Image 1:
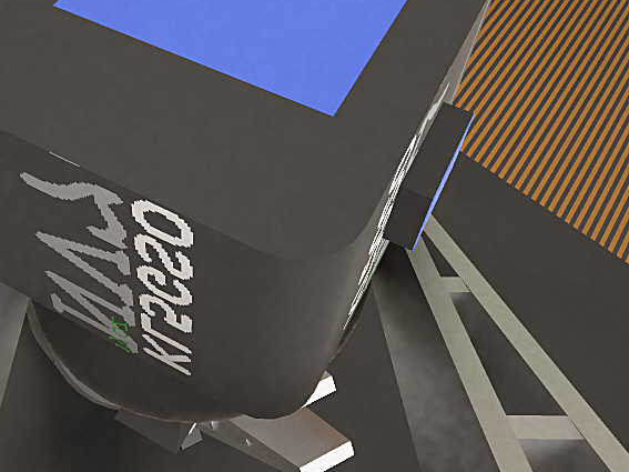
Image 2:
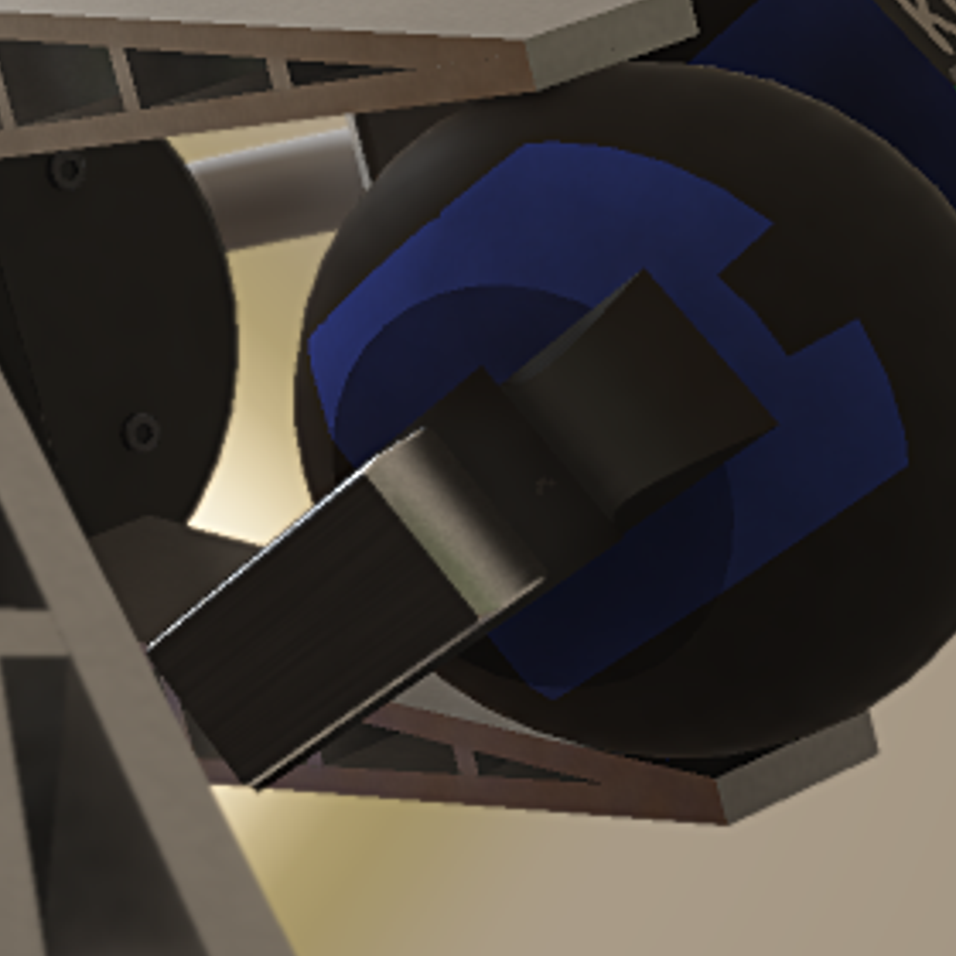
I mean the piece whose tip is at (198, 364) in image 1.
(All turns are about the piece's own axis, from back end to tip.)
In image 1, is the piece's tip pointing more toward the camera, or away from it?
Away
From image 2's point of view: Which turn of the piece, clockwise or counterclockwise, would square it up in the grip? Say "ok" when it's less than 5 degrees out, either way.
Clockwise
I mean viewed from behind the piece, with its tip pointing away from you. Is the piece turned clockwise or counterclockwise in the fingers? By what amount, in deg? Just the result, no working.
Clockwise, 29 degrees
